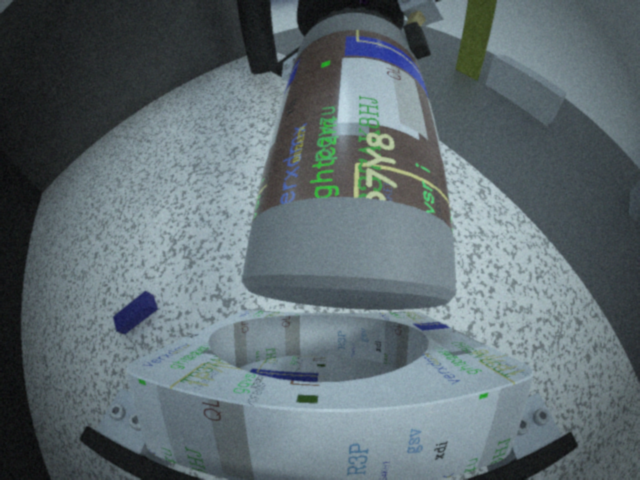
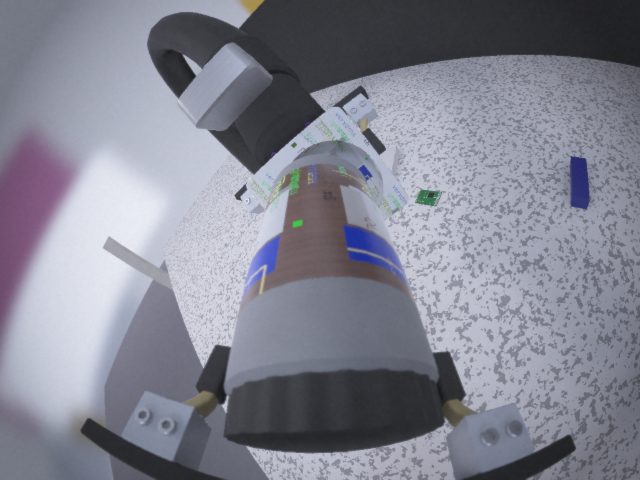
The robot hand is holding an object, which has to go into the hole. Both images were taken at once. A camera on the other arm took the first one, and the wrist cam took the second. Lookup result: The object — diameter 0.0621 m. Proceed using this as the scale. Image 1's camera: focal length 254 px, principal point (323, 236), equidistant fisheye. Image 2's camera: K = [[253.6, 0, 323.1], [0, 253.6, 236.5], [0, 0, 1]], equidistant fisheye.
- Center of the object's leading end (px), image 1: (347, 302)
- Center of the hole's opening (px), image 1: (318, 335)
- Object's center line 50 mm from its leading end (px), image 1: (355, 161)
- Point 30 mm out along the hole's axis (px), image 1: (319, 238)
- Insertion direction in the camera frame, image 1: [-0.01, 0.99, -0.11]
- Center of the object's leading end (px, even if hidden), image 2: (320, 200)
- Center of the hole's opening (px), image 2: (333, 190)
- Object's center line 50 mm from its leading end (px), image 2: (323, 253)
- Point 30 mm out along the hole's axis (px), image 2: (333, 203)
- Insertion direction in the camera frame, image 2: [0.05, -0.41, 0.91]
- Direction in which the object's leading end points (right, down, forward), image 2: [-0.04, -0.60, 0.80]
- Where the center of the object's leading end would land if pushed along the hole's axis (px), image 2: (321, 196)
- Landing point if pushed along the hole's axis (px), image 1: (347, 337)
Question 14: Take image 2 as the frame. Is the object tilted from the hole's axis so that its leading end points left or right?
Left
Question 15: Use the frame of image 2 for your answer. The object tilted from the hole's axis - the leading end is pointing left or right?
Left
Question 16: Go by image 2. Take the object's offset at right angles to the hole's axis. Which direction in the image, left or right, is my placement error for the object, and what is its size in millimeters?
Left, 8.1 mm
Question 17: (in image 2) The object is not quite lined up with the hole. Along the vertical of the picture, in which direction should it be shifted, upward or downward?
Upward
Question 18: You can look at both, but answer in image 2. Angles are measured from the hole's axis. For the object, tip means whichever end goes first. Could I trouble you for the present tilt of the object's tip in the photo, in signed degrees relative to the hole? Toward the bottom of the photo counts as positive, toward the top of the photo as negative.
-13°
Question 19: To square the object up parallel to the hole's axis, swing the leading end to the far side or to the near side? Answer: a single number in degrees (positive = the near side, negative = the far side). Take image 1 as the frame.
-13
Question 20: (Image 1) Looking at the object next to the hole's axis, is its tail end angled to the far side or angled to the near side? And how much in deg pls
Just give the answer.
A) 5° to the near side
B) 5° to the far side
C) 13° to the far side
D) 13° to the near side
C
